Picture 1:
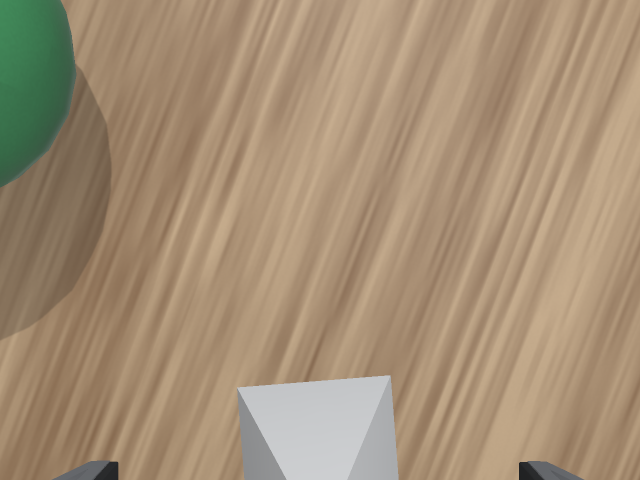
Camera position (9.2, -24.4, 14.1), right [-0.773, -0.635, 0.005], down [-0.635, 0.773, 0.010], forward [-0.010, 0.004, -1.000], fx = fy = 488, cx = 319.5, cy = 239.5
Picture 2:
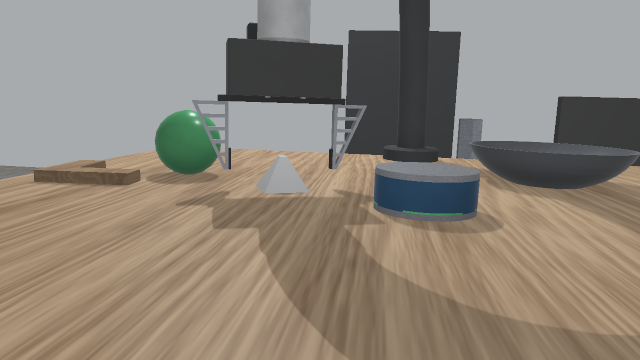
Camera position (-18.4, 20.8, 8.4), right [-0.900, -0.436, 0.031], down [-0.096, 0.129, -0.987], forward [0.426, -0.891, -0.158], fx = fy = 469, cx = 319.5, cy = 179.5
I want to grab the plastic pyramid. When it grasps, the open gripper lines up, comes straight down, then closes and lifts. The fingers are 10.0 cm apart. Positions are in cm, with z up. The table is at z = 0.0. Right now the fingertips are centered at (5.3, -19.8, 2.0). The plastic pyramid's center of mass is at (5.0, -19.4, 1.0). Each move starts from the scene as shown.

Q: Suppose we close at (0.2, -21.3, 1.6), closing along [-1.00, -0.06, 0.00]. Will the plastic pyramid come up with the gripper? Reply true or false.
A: false

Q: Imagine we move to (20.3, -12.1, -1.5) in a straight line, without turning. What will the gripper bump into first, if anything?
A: The plastic pyramid
